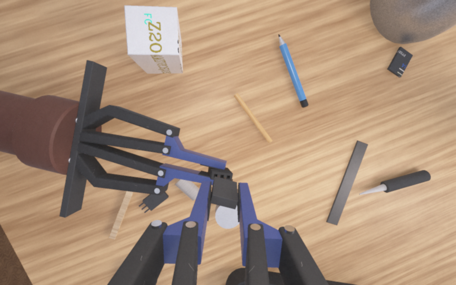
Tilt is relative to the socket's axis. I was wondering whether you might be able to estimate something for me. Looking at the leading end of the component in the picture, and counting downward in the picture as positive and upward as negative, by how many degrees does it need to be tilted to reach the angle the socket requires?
+11°
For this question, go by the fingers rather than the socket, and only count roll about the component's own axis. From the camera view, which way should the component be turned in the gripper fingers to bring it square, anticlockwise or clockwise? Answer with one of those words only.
anticlockwise
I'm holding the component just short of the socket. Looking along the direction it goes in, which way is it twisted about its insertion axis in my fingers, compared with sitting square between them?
Clockwise
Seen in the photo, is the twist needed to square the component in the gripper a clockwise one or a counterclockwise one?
It's a counterclockwise twist.
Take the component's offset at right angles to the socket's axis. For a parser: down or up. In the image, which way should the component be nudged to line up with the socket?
down
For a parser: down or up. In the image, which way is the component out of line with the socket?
up
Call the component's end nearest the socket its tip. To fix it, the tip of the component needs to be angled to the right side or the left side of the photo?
It needs to be angled to the left side.
